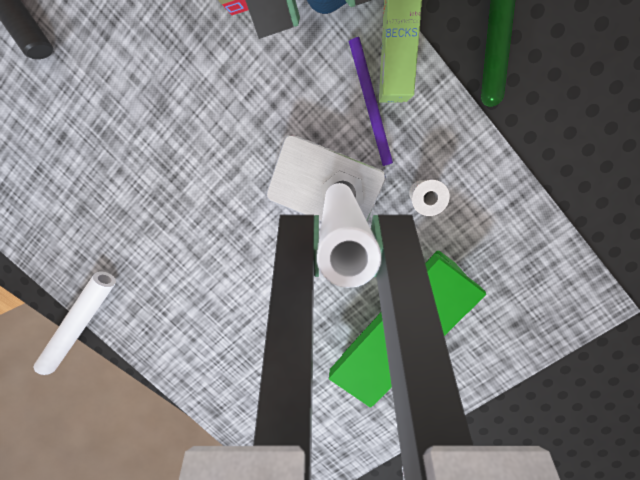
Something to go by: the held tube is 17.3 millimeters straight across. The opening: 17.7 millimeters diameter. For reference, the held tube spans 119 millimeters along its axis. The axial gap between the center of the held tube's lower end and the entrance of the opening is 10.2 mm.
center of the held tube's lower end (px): (339, 197)
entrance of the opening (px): (342, 194)
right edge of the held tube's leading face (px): (352, 197)
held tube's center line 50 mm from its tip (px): (341, 211)
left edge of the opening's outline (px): (329, 194)
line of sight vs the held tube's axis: 8°
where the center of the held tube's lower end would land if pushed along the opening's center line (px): (339, 194)
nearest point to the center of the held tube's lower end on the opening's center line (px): (342, 196)
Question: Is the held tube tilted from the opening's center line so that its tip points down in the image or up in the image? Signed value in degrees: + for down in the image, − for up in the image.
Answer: 0
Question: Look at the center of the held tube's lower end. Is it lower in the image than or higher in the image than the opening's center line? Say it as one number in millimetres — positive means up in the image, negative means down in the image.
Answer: 0
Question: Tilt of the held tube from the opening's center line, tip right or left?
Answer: left
